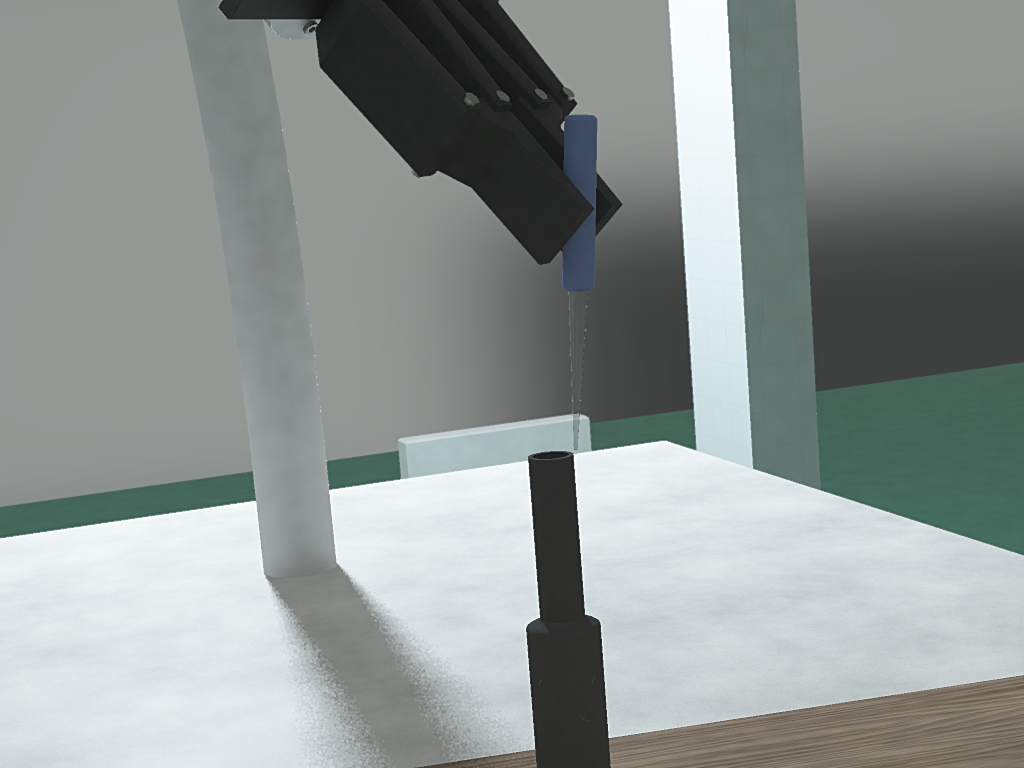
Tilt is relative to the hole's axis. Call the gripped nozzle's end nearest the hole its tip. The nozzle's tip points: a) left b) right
a
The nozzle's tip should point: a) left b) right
b
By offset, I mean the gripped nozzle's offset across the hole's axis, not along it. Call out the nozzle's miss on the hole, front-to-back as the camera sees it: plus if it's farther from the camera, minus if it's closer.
+5 mm
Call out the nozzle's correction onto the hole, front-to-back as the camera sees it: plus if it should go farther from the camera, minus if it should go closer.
-5 mm
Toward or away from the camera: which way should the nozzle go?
Toward the camera
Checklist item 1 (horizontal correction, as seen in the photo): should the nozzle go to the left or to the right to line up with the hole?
Left
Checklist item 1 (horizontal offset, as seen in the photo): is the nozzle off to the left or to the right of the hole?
Right
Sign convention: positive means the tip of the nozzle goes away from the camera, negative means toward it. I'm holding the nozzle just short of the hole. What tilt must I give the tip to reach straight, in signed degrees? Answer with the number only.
-3.5
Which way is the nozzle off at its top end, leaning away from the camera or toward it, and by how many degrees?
Toward the camera, 3.5°
